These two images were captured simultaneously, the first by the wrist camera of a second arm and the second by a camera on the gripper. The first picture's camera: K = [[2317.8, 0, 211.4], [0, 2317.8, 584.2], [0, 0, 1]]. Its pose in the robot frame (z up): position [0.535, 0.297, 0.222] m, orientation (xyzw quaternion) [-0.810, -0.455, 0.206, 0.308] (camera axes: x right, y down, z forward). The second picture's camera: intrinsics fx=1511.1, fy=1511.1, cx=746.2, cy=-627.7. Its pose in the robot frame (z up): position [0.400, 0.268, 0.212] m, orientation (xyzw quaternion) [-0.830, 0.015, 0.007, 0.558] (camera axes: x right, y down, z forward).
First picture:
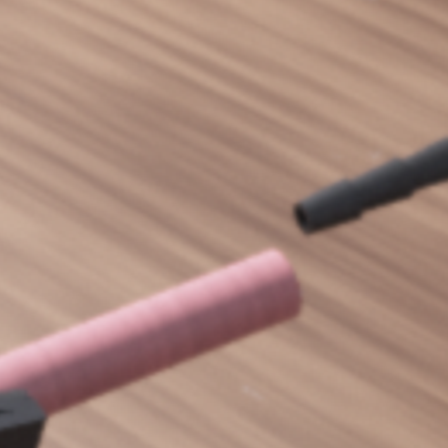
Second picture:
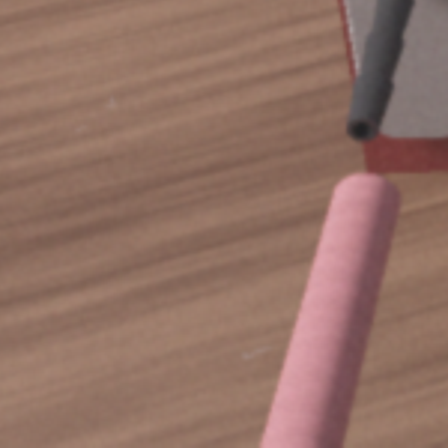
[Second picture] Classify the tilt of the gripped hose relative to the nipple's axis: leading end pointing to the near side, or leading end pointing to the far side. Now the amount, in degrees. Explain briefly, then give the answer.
If it were straight, the gripped hose would be seen about 52° from end-on
It's seen about 52° from end-on
Its rear end leans 52 - 52 = 0°
Final answer: 0°
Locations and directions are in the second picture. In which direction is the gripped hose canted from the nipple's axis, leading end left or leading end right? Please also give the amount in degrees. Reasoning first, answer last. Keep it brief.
Leading end at (368, 196)
20 mm back along its center line: (326, 354)
If it were straight, that would be at (330, 355)
The difference has a component of 3.4 px left
At about 9.07 px/mm, that's 3.4 / 9.07 = 0.4 mm
Its rear end leans asin(0.4 / 20) = 1° that way, so its leading end points right
Final answer: right, 1°
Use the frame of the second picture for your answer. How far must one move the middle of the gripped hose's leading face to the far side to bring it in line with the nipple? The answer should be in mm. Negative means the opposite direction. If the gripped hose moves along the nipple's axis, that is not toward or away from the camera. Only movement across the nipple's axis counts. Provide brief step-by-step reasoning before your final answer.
The second picture: leading end at (368, 196), nipple at (362, 130)
The first picture: leading end at (285, 283), nipple at (302, 219)
Let g be the gap along the axis, d the offset away from the second picture's camera, and s the offset to the right in the second picture
s ≈ 2.7 mm
In the second picture it looks 7.0 mm out along the axis: 0.76 g + 0.65 d - 0.01 s = 7.0
In the first picture it looks 6.2 mm across the axis (down is positive): 0.51 d + 0.86 s = 6.2
Solving: g = 2.7 mm, d = 7.6 mm
Final answer: -7.6
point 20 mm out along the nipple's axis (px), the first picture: (151, 280)
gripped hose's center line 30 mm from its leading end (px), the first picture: (57, 373)
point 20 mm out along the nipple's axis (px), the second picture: (323, 282)
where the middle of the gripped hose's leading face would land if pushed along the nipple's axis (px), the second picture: (373, 177)
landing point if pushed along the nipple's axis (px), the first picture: (305, 275)
